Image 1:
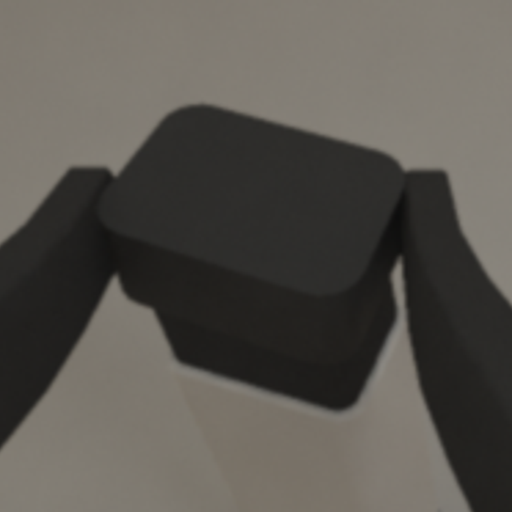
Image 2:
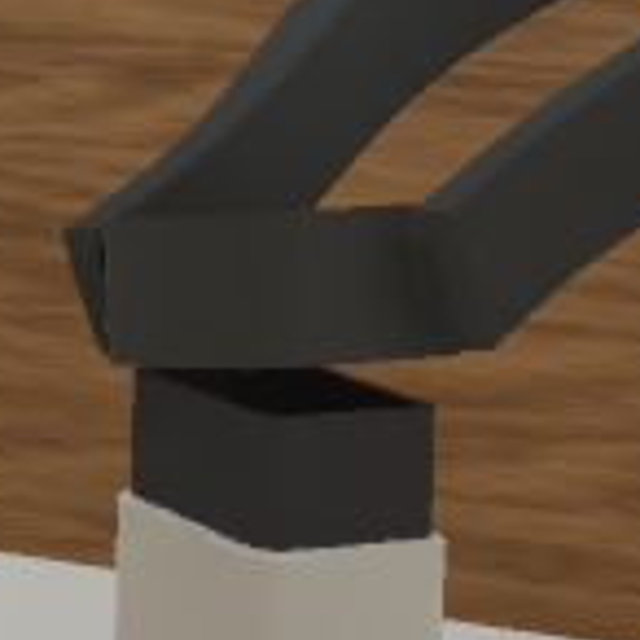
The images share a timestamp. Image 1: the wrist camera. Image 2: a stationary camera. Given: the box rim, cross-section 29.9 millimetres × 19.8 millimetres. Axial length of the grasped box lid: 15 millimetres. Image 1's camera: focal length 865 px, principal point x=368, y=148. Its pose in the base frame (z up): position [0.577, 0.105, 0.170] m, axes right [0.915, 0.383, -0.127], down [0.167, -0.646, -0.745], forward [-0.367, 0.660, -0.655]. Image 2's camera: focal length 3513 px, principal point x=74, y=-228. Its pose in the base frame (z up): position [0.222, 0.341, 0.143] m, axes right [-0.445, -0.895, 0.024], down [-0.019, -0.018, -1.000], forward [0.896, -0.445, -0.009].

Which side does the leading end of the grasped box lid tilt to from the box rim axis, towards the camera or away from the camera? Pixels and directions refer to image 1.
away
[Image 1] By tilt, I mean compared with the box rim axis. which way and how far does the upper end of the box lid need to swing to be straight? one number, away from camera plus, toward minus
+6°
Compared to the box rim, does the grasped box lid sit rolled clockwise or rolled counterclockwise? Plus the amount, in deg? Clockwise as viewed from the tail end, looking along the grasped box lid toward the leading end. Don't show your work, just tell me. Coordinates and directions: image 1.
counterclockwise, 2 deg
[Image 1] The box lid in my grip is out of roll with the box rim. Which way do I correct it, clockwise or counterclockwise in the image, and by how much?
Clockwise, by 2°.
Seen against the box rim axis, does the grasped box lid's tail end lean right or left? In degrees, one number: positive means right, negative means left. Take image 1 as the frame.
7
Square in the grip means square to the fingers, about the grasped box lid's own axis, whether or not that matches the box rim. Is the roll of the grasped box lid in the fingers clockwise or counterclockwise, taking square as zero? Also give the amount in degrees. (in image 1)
clockwise, 21 deg
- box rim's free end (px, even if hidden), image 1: x=269, y=276
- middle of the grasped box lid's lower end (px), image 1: x=262, y=262
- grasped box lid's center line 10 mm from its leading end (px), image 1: x=257, y=214
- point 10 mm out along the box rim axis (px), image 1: x=253, y=227
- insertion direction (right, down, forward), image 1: [0.13, 0.74, 0.65]
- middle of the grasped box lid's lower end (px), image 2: x=283, y=359
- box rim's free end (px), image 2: x=280, y=387
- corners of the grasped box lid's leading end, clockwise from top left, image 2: x=91, y=365, x=295, y=350, x=485, y=353, x=269, y=370
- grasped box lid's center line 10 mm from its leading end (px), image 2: x=277, y=258
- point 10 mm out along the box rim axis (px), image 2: x=283, y=286
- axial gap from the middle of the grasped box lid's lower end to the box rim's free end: 2.8 mm
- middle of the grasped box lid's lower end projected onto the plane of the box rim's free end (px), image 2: x=282, y=387
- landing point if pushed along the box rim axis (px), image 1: x=266, y=275
